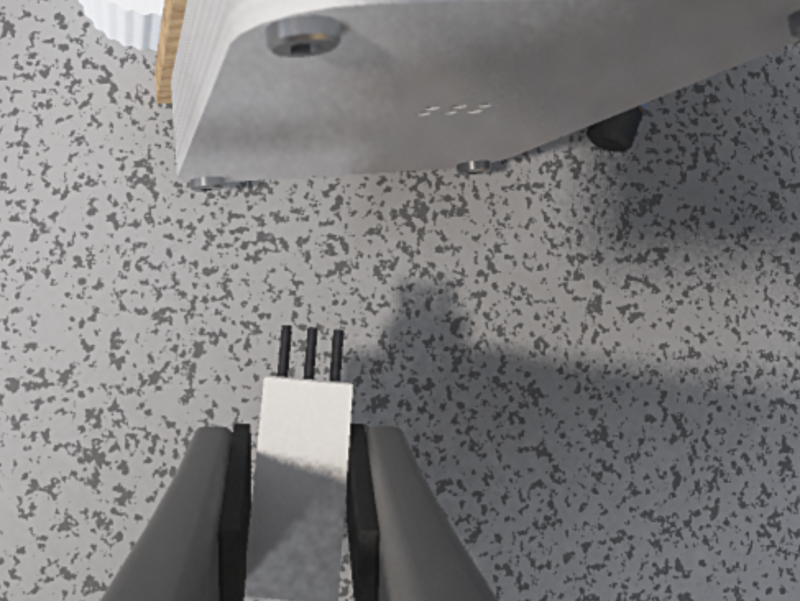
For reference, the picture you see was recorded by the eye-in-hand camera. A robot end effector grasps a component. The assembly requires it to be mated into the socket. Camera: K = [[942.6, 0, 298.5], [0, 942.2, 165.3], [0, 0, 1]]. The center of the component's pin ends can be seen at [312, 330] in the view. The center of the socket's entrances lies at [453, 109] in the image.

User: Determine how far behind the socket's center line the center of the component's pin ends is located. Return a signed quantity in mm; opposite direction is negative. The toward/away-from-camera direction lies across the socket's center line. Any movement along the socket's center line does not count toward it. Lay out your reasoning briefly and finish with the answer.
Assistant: Tip at [312, 330], socket at [453, 109]
Gap along the axis ≈ 26.5 mm
Pushed straight in, it lands at [296, 140]
Its miss has a component of 14.2 px away from the viewer
Scale that way ≈ 1.31 px/mm
Offset = 14.2 / 1.31 = 10.8 mm
So: 10.8
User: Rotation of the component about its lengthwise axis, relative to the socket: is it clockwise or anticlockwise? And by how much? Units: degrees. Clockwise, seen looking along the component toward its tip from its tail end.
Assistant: anticlockwise, 10 degrees
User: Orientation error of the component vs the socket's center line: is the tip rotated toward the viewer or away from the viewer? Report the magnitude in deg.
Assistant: away, 14 degrees
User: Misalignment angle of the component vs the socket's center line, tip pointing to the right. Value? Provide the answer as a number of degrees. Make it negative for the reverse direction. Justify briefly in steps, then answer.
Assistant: Tip at [312, 330]
30 mm back along its center line: [292, 569]
If it were straight, that would be at [332, 561]
The difference has a component of 34.6 px to the left
At about 7.76 px/mm, that's 34.6 / 7.76 = 4.5 mm
Its tail end leans asin(4.5 / 30) = 9° that way, so its tip points to the right
So: 9
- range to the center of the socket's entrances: 12.2 cm
